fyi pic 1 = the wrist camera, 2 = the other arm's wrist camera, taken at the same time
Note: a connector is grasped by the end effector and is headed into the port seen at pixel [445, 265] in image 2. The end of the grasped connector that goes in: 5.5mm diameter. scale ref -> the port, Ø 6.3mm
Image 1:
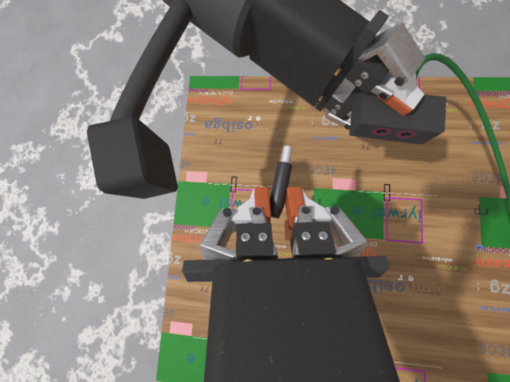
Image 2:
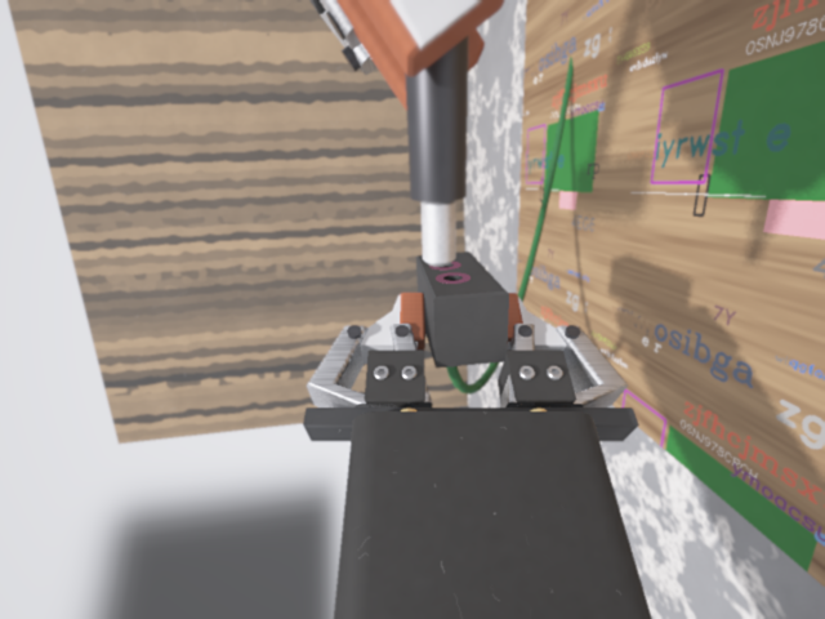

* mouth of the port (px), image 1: [406, 134]
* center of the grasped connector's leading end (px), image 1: [288, 146]
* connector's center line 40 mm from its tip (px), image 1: [274, 212]
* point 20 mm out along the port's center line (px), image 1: [403, 165]
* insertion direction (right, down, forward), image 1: [0.15, -0.98, 0.14]
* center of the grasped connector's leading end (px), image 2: [439, 262]
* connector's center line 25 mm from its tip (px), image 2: [436, 97]
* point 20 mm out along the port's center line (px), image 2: [443, 208]
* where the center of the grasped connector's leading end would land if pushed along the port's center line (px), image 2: [442, 373]
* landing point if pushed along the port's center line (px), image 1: [293, 111]
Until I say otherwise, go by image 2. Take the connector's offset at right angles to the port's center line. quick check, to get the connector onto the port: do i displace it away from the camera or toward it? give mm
away from the camera, 73 mm
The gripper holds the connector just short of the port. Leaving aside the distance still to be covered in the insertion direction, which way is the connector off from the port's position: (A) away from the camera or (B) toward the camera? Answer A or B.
B
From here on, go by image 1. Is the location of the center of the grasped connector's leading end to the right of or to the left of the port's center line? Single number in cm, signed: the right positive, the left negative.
-6.7
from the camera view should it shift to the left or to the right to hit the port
to the right
